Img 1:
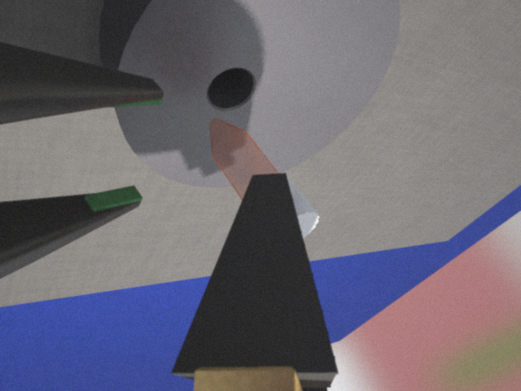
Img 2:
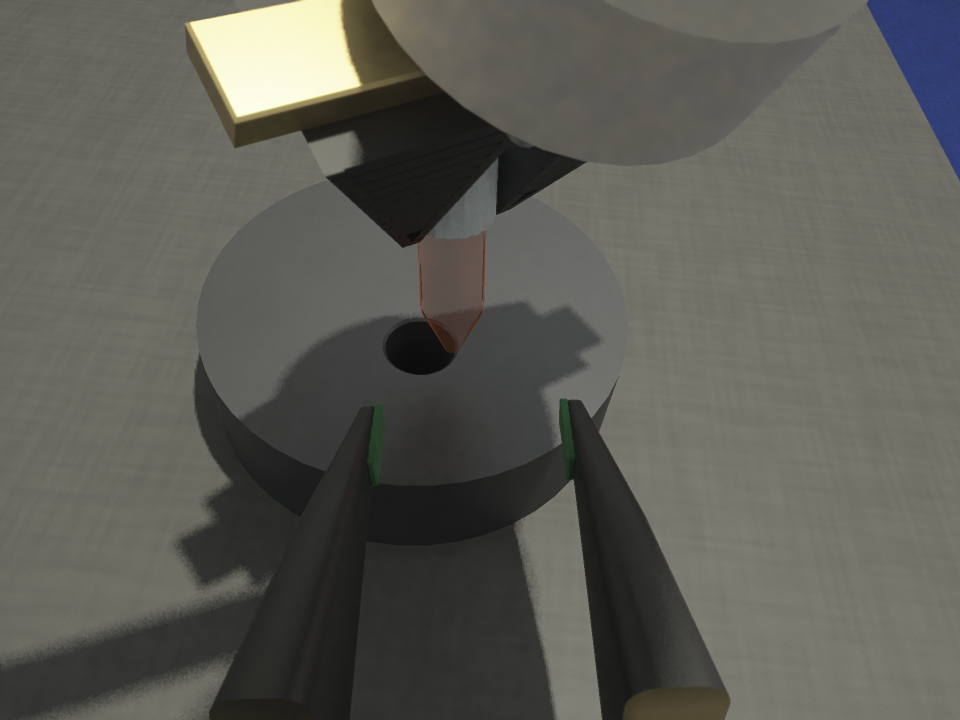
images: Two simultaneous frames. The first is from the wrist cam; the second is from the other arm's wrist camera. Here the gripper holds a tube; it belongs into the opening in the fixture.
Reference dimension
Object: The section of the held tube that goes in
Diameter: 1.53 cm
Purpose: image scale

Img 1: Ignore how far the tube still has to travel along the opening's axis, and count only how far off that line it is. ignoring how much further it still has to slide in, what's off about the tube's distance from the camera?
it's too far
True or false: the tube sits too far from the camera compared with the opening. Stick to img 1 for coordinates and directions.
True
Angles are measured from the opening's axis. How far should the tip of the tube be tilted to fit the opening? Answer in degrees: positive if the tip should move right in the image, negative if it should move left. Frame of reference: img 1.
+7°
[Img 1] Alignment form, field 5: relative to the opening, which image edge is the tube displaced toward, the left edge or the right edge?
Left edge
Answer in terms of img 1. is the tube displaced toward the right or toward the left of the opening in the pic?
toward the left
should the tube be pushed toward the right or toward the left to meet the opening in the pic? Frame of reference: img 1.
toward the right
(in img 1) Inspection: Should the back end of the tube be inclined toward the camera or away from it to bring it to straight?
The back end should be inclined 2° toward the camera.
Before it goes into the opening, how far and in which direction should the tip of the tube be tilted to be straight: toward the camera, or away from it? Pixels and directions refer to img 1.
2° away from the camera
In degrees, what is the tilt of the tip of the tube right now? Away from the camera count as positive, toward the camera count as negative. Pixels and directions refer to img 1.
-2°
